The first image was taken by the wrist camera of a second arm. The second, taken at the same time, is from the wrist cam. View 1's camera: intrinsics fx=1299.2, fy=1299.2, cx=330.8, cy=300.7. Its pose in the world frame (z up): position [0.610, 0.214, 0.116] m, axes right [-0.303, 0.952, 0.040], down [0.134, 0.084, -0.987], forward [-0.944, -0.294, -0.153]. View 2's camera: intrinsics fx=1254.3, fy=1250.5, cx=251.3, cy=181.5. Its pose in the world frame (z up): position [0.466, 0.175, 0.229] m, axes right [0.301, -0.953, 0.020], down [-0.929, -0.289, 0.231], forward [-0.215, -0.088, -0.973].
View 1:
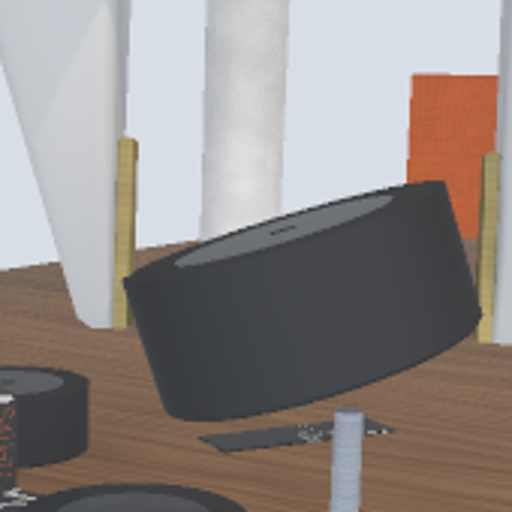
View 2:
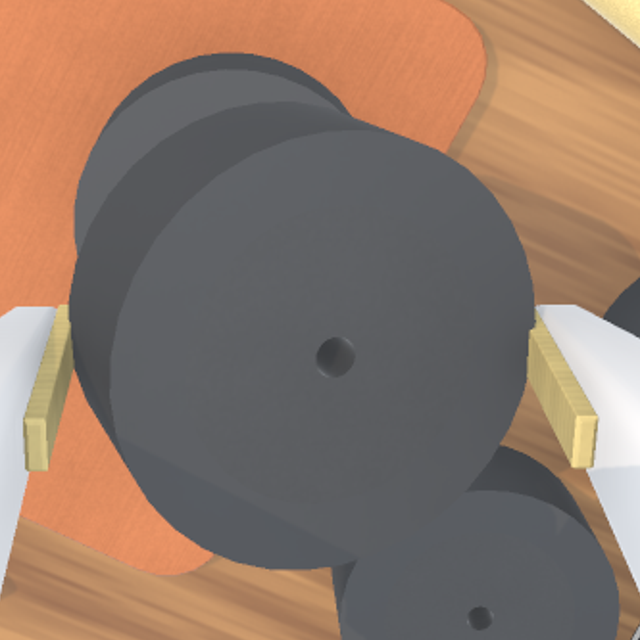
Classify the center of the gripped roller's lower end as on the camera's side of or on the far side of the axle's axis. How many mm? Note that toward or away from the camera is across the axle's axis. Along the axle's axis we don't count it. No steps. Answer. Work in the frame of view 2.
2 mm to the camera's side
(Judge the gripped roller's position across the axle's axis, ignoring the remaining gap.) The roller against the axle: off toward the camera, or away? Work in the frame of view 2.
toward the camera
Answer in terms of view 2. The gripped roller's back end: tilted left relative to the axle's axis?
no
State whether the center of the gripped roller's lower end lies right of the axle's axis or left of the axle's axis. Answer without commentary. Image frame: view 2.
right
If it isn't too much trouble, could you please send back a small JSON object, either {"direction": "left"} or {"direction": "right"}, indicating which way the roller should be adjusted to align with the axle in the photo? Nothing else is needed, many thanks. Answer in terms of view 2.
{"direction": "left"}
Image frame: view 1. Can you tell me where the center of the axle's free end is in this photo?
(348, 410)
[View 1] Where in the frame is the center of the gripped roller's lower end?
(324, 361)
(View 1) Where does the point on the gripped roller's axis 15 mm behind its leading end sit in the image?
(296, 271)
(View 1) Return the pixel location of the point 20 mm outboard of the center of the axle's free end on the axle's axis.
(354, 287)
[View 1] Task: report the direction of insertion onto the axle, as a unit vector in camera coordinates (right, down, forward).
[-0.04, 0.99, 0.15]
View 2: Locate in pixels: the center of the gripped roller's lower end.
(267, 300)
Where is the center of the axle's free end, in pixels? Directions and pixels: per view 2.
(233, 299)
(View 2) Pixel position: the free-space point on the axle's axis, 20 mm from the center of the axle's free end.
(234, 353)
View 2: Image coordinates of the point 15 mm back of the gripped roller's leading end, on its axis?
(312, 338)
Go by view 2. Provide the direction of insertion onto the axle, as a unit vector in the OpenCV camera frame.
[-0.02, -0.23, 0.97]
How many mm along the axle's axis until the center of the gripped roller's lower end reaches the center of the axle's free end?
8 mm
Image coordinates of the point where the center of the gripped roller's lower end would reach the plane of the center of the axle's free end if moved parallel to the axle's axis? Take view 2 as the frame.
(265, 280)
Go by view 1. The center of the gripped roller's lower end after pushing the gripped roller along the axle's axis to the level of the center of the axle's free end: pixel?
(321, 413)
